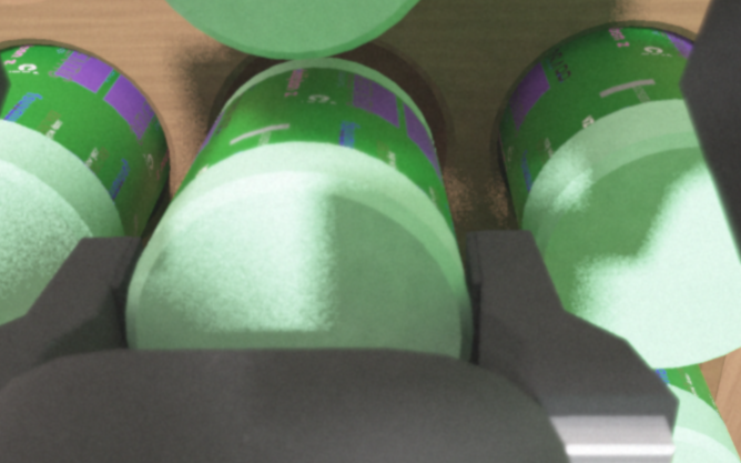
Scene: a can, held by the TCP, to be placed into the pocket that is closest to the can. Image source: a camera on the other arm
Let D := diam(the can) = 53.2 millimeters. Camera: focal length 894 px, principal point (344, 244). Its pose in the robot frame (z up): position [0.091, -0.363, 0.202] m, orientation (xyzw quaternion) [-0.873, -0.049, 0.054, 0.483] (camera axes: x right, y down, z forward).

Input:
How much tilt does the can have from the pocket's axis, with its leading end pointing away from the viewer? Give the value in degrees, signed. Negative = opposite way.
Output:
+8
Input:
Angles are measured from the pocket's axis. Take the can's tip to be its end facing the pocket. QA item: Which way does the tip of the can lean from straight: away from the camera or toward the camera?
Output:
The tip leans 8° away from the camera.
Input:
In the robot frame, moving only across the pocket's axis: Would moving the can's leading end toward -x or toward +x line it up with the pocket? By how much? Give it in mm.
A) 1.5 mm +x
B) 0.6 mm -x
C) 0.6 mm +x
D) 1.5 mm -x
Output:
A
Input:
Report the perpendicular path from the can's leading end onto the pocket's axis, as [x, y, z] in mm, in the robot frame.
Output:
[1.5, 0.1, 0.2]
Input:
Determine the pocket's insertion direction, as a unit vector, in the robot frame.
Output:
[-0.09, 1.00, 0.00]
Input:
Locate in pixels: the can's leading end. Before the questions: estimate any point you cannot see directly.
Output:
(321, 169)
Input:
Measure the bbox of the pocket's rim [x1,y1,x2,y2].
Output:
[214, 38, 446, 248]
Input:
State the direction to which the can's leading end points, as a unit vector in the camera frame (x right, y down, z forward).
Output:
[0.02, -0.40, 0.91]
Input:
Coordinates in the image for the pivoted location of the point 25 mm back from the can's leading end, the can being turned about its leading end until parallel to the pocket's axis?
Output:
(313, 224)
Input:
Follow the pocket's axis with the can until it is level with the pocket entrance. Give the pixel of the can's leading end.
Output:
(324, 151)
